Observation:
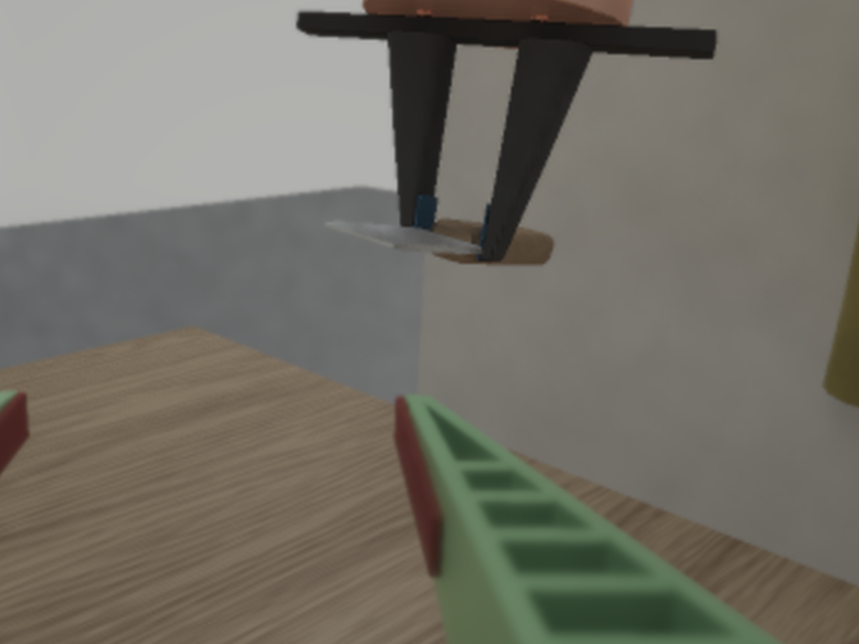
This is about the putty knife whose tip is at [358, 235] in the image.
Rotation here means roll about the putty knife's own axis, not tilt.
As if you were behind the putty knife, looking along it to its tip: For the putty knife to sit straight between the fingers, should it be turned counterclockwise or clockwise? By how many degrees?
Clockwise, 7°

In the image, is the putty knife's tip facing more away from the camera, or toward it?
Toward
